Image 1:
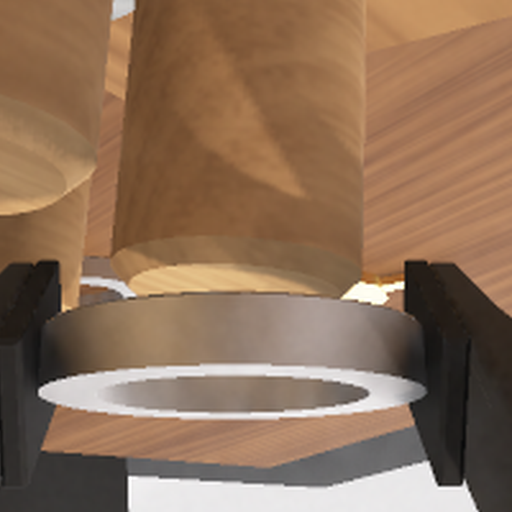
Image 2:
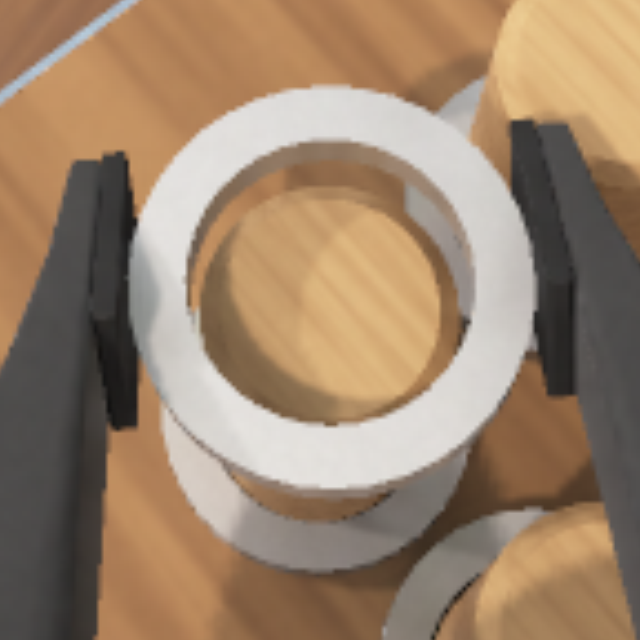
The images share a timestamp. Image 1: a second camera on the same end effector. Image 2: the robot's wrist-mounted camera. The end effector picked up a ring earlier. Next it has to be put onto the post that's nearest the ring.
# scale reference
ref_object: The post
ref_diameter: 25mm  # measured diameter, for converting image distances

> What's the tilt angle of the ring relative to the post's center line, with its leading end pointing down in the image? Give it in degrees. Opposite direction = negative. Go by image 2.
+0.5
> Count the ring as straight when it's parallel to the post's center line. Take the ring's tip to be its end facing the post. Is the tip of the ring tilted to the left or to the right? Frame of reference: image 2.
The tip is tilted to the right.
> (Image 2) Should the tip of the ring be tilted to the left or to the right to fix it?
The tip should be tilted to the left.
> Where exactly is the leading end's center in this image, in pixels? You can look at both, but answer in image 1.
(232, 333)
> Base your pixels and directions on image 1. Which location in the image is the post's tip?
(234, 292)
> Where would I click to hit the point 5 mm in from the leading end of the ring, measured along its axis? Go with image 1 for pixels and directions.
(232, 384)
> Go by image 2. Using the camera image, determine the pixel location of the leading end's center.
(331, 295)
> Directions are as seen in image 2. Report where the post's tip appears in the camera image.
(329, 306)
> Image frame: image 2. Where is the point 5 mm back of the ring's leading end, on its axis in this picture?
(329, 280)
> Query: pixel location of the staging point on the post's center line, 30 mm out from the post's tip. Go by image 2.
(341, 216)
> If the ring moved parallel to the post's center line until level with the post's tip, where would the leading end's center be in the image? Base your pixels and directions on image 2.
(329, 305)
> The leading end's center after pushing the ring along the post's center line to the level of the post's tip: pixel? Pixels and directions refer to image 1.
(234, 292)
